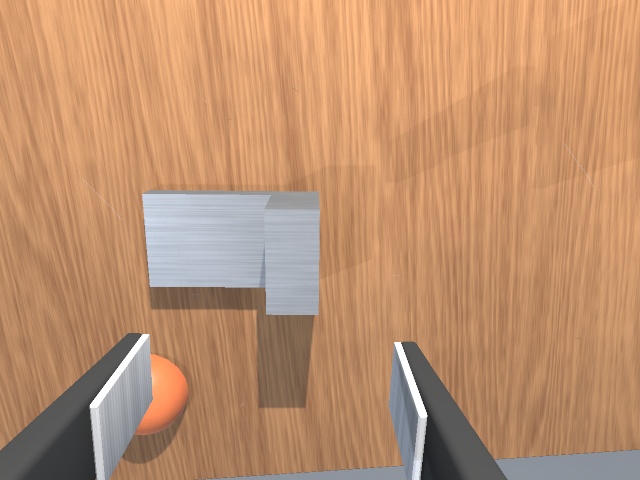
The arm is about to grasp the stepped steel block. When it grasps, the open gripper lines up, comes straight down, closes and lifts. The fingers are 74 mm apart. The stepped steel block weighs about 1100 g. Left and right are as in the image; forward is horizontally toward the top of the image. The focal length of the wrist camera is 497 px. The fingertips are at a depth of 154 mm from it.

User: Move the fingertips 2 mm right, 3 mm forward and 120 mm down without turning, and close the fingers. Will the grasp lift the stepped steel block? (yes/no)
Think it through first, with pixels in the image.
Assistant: Open fingertips: [225, 248] and [361, 253]
Their height above the table: 36 mm
Way in: clear.
The fingers overlap it by 17 mm from their tips.
Width at the pads: 27 mm
Once gripped, the pads press on it head-on.
Weight: about 1100 g
Center of mass: [259, 244], 20 mm horizontally from the middle of where it's gripped
The pads can hold that.
Answer: yes
